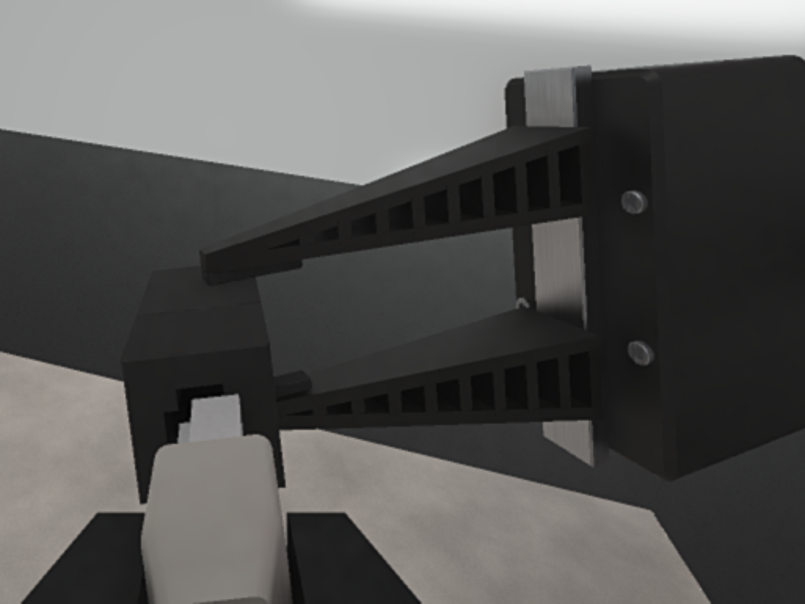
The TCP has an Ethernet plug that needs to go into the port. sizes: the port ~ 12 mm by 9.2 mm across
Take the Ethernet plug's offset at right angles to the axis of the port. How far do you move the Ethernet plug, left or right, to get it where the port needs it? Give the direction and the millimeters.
2.4 mm left
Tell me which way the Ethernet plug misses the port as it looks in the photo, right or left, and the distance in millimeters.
Right, 2.4 millimeters
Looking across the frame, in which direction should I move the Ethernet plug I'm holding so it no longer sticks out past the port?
To the left.
